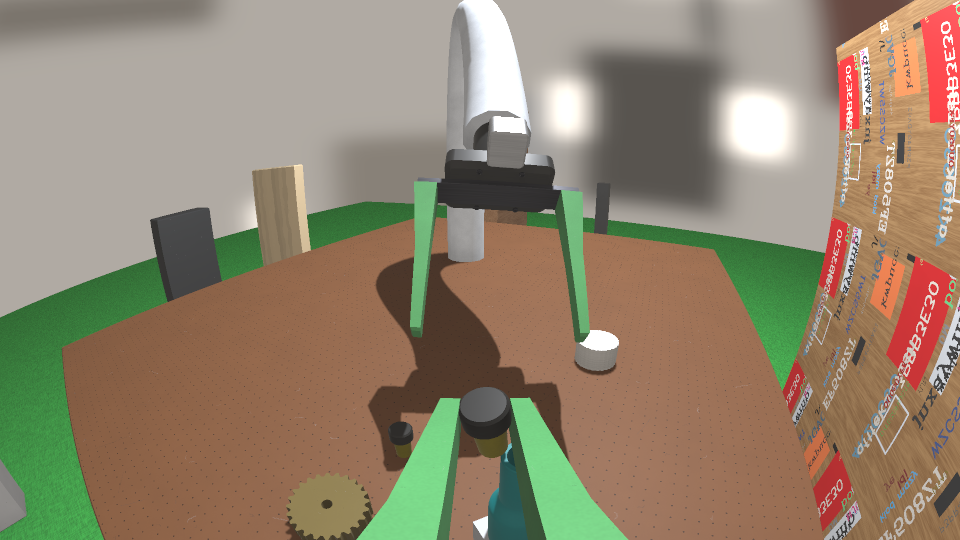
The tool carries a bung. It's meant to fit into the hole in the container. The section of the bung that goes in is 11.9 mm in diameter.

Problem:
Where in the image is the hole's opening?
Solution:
[524, 456]

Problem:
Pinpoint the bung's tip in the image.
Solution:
[493, 445]

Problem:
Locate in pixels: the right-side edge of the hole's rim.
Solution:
[541, 456]

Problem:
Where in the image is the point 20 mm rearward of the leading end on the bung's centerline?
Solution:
[485, 411]

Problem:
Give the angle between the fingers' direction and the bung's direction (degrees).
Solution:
62°

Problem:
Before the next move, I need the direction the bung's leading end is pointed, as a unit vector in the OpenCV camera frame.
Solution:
[0.15, 0.87, 0.47]

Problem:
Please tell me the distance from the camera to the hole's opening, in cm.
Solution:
13.7 cm

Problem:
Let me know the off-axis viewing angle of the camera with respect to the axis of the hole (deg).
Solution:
43°

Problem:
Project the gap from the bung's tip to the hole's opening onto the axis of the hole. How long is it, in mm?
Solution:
3.1 mm

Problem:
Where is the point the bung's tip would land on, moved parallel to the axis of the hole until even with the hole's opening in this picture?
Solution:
[492, 451]

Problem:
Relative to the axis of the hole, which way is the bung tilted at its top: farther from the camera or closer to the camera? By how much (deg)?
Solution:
Closer, 10°

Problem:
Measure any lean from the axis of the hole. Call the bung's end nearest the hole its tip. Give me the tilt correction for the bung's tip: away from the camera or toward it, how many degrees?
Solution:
Toward the camera, 10°

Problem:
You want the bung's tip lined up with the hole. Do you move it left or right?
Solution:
Right

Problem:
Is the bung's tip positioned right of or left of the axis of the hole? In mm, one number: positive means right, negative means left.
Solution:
-11.4

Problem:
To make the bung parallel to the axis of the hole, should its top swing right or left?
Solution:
Right

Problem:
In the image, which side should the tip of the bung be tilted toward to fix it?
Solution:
Left

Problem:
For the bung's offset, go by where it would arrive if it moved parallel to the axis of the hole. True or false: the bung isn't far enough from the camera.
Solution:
False

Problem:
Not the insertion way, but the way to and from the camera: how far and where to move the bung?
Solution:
1.7 mm closer to the camera
